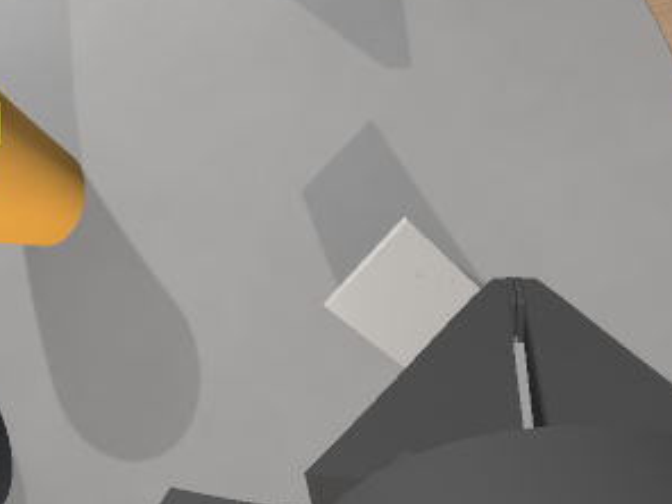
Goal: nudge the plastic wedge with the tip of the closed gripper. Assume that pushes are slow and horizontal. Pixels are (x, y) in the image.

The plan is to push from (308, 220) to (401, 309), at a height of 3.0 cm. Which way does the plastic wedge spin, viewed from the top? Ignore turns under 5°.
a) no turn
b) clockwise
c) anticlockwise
c
